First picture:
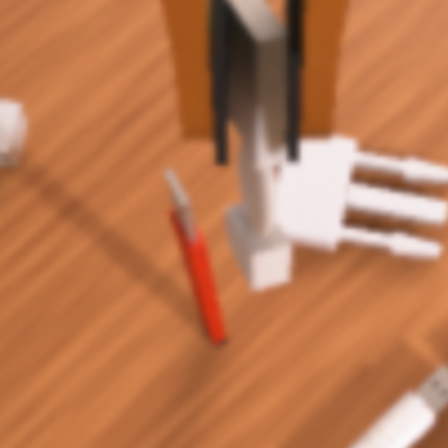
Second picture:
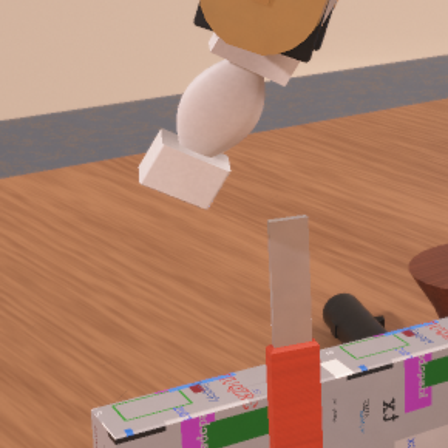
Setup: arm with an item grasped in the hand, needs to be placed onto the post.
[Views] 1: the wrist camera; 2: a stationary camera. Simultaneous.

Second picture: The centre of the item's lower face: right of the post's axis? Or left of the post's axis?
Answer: left

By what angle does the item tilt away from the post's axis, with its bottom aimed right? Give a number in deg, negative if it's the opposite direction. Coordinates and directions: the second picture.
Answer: -30

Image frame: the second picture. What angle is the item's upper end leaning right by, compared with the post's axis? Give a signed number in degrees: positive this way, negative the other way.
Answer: 30

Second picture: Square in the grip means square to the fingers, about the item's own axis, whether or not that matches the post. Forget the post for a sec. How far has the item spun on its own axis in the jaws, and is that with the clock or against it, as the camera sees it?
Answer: 20 degrees against the clock

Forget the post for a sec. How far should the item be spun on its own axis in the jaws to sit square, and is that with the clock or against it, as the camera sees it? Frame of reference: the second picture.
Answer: 20 degrees with the clock

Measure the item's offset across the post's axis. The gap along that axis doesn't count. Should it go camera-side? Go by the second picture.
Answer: No.

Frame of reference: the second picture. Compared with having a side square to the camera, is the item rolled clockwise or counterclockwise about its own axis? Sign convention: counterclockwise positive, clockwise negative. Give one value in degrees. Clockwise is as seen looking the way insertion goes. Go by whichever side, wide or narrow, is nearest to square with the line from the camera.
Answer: 15

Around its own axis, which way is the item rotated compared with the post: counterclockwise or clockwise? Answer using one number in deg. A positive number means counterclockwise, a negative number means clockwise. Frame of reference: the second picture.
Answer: -7
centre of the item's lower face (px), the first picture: [258, 262]
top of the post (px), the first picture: [176, 187]
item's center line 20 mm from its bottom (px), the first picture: [257, 167]
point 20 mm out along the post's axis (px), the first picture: [166, 148]
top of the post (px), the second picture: [287, 218]
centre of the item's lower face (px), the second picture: [172, 189]
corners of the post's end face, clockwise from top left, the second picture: [267, 220], [305, 214], [308, 216], [269, 222]
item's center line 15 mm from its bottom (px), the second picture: [216, 116]
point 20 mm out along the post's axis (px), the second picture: [283, 111]
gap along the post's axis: 0.010 m
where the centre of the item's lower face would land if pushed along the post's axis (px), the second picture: [175, 243]
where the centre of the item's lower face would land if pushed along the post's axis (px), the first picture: [259, 276]
